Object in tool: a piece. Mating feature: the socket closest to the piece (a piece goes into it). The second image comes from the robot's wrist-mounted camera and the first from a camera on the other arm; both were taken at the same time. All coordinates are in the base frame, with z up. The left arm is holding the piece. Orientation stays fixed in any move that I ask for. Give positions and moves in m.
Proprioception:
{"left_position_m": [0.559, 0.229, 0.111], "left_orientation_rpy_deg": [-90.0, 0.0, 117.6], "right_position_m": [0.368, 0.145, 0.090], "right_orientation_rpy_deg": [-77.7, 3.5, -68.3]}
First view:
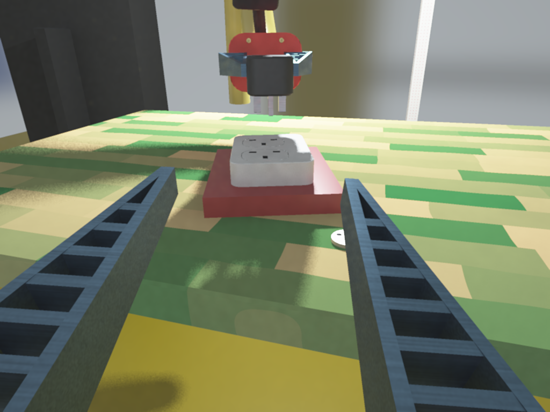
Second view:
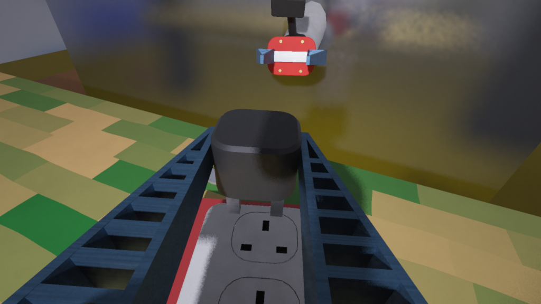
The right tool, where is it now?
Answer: [0.368, 0.145, 0.090]
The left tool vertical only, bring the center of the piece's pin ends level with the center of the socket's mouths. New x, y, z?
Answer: [0.559, 0.229, 0.075]
